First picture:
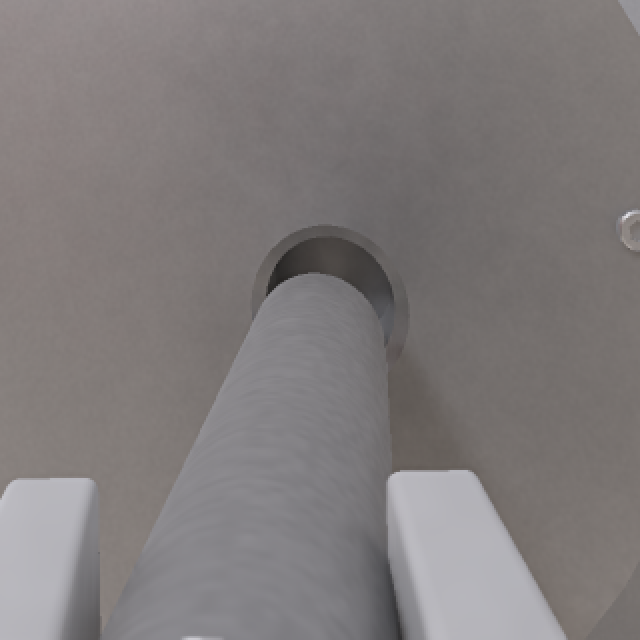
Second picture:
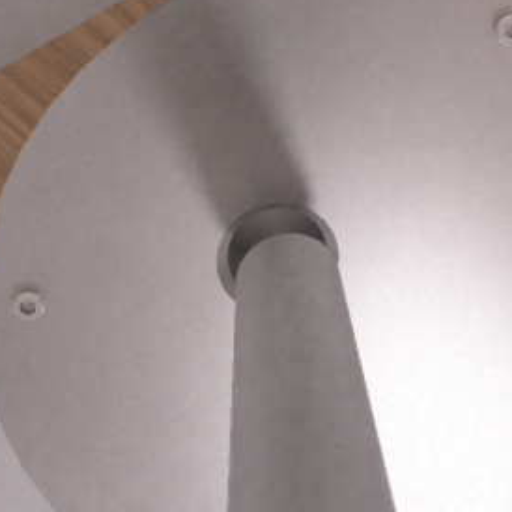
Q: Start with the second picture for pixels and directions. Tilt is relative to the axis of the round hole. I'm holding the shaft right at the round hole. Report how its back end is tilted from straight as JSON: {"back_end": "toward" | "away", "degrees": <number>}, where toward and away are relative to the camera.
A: {"back_end": "away", "degrees": 2}
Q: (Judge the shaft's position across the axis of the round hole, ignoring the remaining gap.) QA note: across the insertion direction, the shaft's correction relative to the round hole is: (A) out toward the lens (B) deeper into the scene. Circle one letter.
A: B
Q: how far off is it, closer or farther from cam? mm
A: closer, 1.3 mm
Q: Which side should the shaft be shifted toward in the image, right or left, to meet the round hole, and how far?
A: Left, 1.2 mm
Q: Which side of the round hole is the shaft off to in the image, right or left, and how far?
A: Right, 1.2 mm
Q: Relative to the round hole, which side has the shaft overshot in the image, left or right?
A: Right
